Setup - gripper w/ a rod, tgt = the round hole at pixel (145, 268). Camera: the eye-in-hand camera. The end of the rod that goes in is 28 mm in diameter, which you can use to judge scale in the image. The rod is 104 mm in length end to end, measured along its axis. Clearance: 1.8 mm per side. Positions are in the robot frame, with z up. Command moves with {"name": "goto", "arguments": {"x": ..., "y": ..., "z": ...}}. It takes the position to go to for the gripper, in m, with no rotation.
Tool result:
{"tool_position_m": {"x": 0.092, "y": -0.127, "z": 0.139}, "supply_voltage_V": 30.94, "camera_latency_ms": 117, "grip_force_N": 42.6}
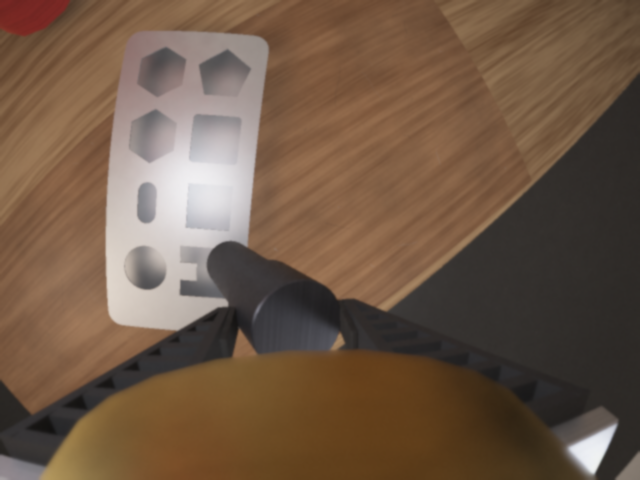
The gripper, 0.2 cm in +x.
{"name": "goto", "arguments": {"x": 0.094, "y": -0.127, "z": 0.139}}
